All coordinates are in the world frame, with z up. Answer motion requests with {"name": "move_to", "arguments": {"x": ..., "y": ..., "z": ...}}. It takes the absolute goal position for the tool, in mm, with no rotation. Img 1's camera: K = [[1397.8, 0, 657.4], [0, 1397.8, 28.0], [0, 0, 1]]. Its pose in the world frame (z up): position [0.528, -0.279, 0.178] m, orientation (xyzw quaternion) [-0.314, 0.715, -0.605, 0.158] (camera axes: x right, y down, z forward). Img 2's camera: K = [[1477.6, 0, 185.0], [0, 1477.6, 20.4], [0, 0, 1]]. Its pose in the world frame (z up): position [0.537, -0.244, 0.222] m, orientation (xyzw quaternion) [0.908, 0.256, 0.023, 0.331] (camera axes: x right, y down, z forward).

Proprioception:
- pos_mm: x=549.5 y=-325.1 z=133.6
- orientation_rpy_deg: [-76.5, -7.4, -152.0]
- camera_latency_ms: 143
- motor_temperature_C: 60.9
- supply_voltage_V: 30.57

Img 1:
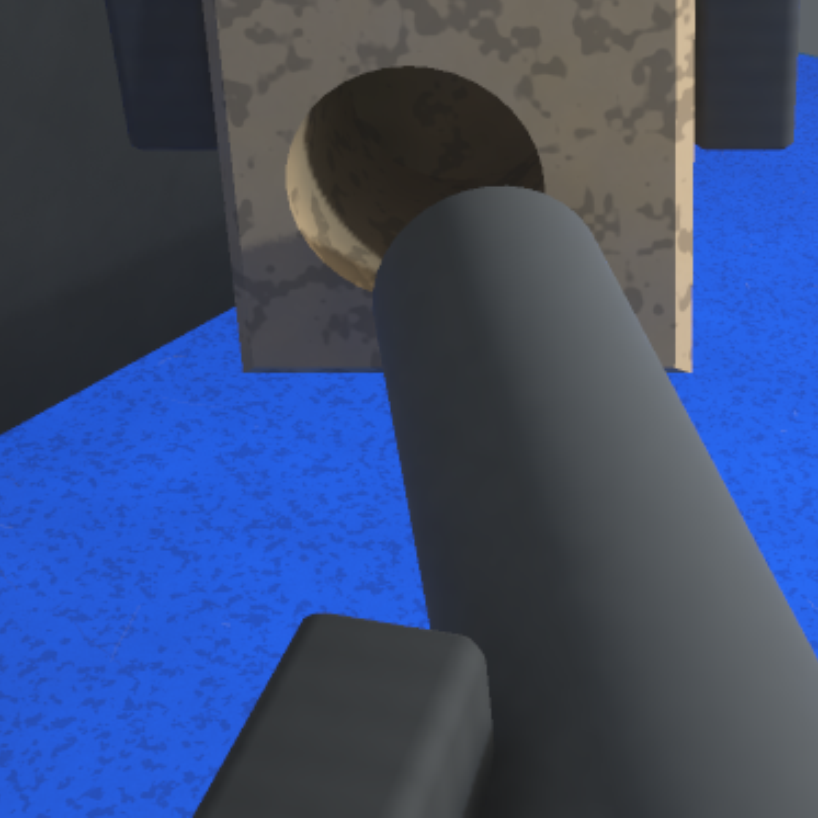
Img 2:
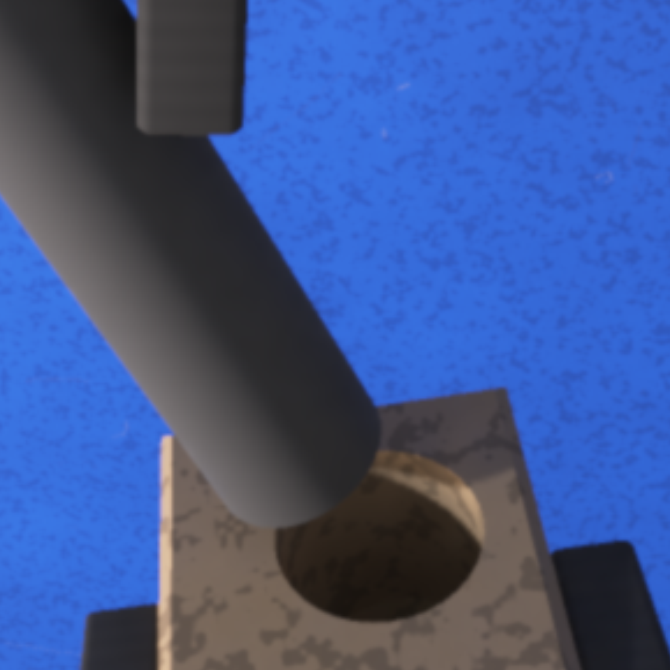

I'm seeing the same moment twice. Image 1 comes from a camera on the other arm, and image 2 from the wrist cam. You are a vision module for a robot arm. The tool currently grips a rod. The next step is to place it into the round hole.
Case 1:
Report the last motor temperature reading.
60.9 C
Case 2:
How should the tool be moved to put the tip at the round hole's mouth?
{"name": "move_to", "arguments": {"x": 556.9, "y": -323.6, "z": 138.9}}
